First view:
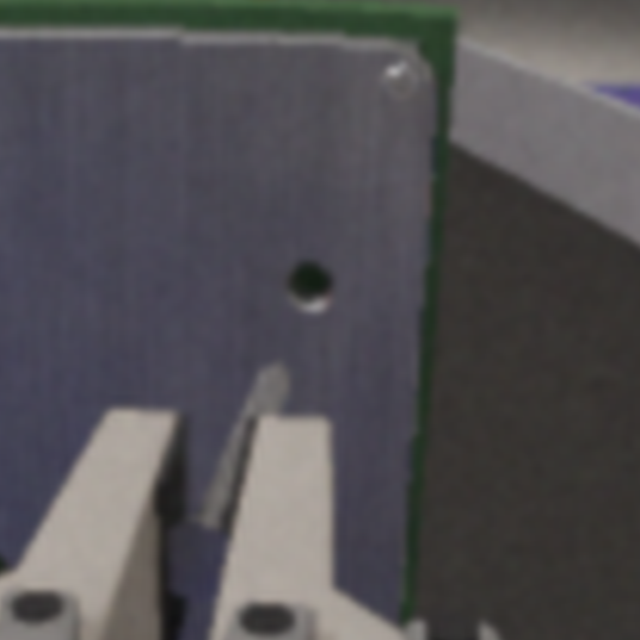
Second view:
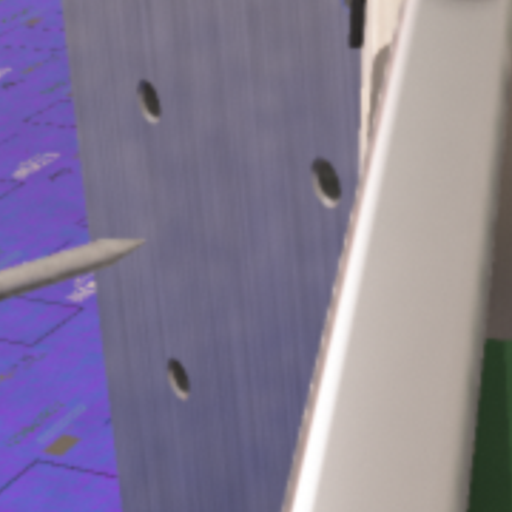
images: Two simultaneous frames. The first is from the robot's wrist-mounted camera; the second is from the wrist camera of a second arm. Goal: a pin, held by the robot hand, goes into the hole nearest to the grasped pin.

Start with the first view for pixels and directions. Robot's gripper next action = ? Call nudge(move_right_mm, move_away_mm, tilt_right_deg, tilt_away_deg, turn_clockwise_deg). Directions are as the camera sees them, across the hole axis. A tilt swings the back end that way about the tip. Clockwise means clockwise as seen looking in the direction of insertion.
nudge(0.4, 0.0, 2, -1, 0)
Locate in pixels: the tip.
(281, 364)
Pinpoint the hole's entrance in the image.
(309, 285)
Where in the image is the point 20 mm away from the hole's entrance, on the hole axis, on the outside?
(295, 329)
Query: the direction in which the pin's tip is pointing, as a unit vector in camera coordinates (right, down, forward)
[0.10, -0.56, 0.83]
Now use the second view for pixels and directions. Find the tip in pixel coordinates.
(143, 241)
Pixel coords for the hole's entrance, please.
(325, 182)
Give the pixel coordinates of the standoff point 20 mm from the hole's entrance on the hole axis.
(221, 217)
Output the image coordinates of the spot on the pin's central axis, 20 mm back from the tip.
(23, 278)
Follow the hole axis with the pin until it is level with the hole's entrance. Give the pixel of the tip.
(324, 181)
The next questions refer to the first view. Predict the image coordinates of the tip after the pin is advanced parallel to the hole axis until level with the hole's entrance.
(307, 284)
